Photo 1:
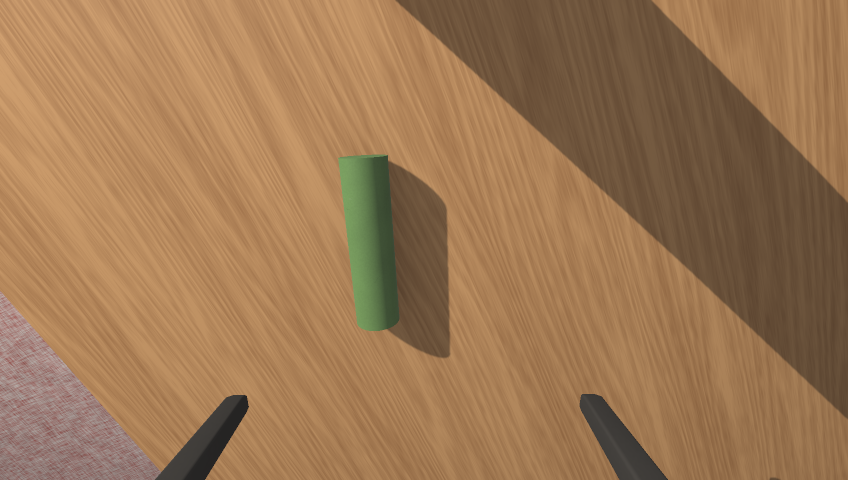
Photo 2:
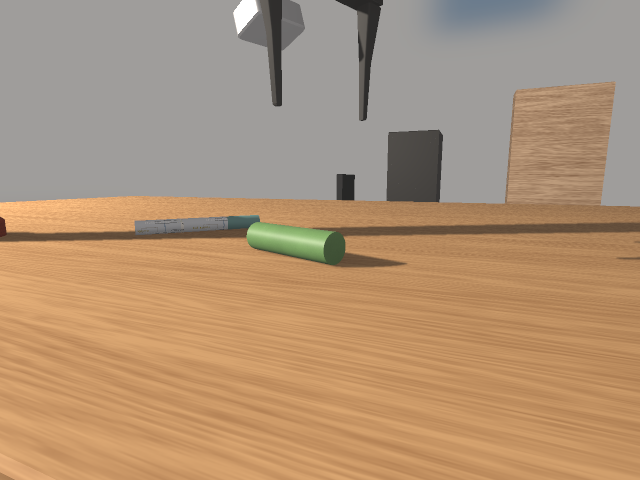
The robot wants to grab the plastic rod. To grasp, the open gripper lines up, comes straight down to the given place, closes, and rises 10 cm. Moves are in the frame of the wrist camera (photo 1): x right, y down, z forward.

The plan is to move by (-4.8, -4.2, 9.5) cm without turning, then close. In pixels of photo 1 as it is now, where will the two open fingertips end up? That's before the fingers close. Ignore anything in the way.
(249, 240) and (410, 240)

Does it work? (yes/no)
yes
